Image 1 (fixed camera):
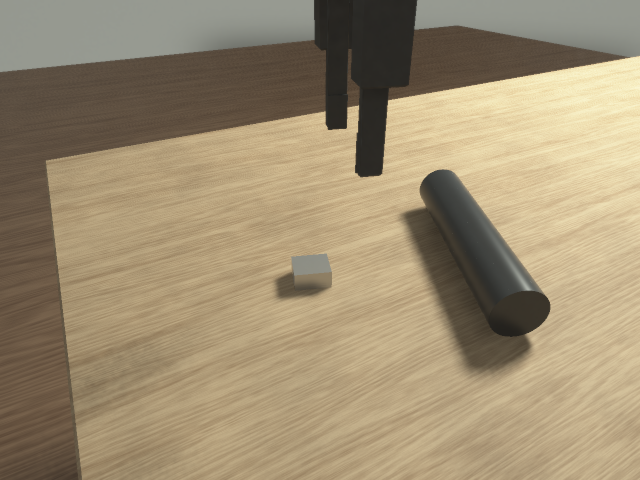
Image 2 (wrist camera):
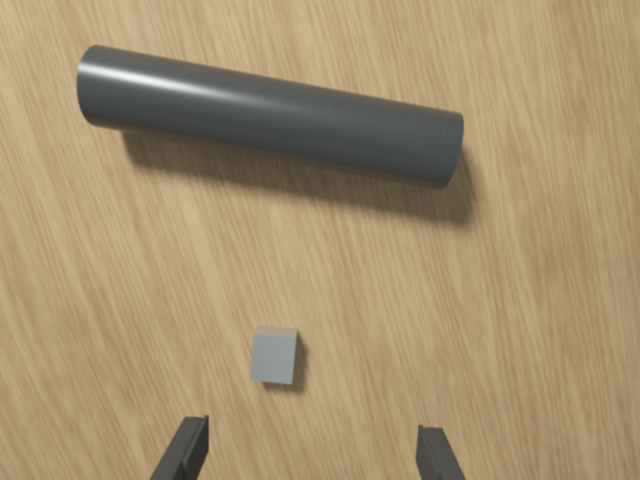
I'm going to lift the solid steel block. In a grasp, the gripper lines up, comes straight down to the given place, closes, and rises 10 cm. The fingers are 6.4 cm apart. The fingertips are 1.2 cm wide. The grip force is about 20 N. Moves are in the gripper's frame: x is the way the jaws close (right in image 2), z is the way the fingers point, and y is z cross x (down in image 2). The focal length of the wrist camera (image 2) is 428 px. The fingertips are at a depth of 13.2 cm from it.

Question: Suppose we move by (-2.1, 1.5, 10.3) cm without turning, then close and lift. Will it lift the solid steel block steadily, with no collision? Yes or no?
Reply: Yes

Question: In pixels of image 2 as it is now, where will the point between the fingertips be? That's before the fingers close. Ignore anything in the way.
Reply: (279, 344)

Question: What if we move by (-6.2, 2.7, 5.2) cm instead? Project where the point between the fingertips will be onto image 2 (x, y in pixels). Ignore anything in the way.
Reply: (172, 414)

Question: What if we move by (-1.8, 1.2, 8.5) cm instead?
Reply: (281, 353)

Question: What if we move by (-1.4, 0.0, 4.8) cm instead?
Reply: (281, 364)
